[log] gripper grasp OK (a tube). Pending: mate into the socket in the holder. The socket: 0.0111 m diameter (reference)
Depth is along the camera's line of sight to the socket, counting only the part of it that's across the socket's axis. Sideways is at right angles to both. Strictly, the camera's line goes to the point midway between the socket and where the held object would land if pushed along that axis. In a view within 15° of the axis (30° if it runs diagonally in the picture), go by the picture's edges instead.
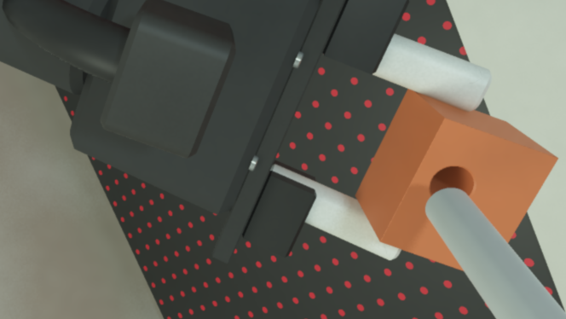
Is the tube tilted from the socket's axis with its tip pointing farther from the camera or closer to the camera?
closer
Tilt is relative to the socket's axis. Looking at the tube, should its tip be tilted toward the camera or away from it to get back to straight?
away
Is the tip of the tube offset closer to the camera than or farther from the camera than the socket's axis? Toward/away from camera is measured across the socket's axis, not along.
closer
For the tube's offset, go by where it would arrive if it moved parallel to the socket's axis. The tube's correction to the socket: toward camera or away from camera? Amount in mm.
Away from camera, 4.1 mm.
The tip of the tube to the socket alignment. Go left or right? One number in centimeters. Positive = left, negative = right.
-0.42
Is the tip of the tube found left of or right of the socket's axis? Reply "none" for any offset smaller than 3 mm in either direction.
left
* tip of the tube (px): (447, 206)
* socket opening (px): (452, 186)
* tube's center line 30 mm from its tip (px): (512, 293)
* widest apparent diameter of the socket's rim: 44 px
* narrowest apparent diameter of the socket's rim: 38 px
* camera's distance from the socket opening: 17.7 cm
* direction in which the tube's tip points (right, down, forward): [0.03, -0.37, 0.93]
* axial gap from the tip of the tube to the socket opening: 1.19 cm
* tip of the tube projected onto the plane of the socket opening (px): (429, 184)
